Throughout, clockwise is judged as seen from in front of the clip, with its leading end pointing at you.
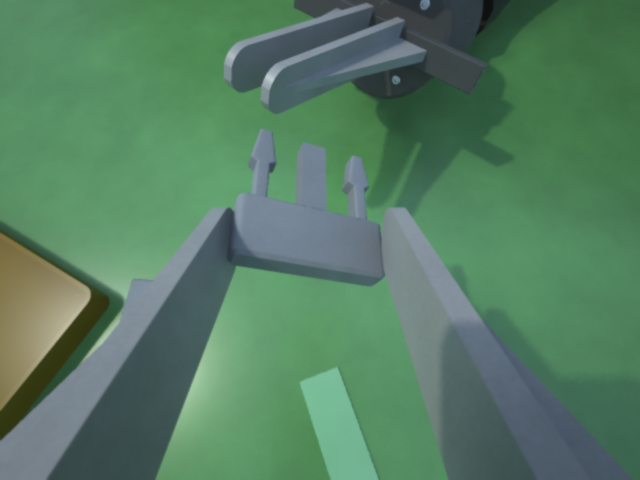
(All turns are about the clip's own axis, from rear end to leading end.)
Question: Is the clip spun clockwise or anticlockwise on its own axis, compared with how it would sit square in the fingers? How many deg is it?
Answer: 22° anticlockwise
